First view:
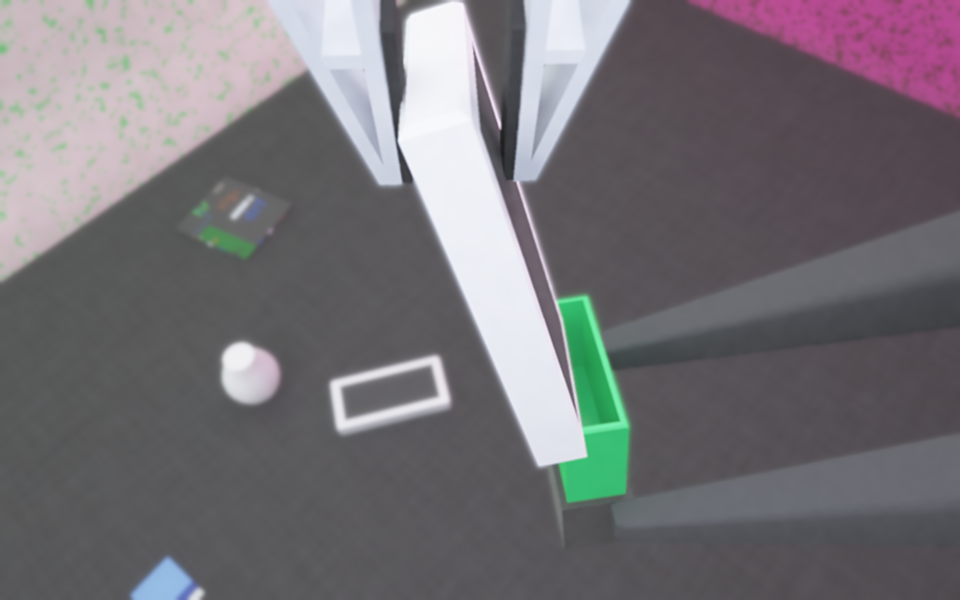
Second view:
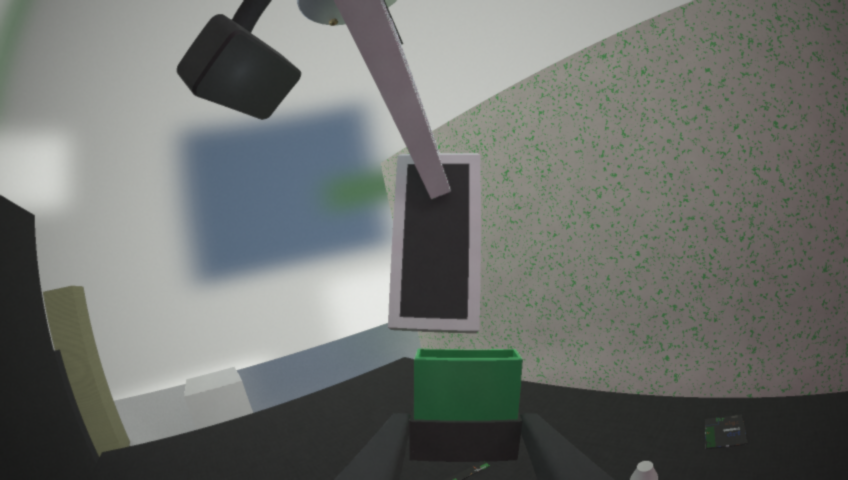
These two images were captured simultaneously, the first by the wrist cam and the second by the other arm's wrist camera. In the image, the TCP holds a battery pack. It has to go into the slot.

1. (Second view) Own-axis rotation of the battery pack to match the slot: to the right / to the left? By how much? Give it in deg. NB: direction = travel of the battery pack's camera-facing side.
right, 4°
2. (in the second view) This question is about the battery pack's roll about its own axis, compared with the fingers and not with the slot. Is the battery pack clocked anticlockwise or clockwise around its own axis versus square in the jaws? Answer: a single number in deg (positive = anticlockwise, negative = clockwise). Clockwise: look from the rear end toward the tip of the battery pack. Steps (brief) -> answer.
Across its tip, its midline runs from (392, 329) to (475, 332)
Square in the fingers, that would run from (392, 329) to (475, 332)
So it's rolled about 0°
Answer: 0
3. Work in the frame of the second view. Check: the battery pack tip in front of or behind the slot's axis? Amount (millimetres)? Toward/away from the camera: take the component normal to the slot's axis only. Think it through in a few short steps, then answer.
The second view: tip at (433, 331), slot at (468, 353)
The first view: tip at (552, 390), slot at (577, 359)
Let g be the gap along the axis, d the offset away from the second view's camera, and s the offset to the right in the second view
s ≈ -12.5 mm
In the second view it looks 7.8 mm out along the axis: 0.95 g + 0.3 d + 0.02 s = 7.8
In the first view it looks -4.7 mm across the axis (right is positive): -0.99 d - 0.17 s = -4.7
Solving: g = 6.3 mm, d = 6.9 mm
Answer: behind, 6.9 mm
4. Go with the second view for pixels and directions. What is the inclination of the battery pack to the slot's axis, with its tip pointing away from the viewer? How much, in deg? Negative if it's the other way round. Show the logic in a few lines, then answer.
If it were straight, the battery pack would be seen about 76° from end-on
It's seen about 87° from end-on
Its rear end leans 87 - 76 = 11° away from the viewer, so its tip points toward the viewer
Answer: -11
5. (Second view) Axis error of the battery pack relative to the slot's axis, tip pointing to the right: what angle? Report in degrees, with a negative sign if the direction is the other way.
-1
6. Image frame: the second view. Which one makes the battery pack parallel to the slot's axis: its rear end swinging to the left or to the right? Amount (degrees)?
left, 1°
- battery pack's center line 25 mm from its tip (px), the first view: (519, 299)
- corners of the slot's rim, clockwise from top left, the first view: (539, 306), (583, 299), (620, 421), (569, 429)
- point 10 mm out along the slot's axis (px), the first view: (576, 325)
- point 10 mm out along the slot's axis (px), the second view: (469, 326)
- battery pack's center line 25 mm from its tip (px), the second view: (436, 264)
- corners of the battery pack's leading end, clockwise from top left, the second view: (391, 330), (394, 329), (475, 332), (476, 333)
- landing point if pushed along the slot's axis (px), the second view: (433, 347)
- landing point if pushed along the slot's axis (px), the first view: (554, 411)
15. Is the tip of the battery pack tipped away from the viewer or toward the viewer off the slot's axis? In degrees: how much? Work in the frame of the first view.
away, 1°
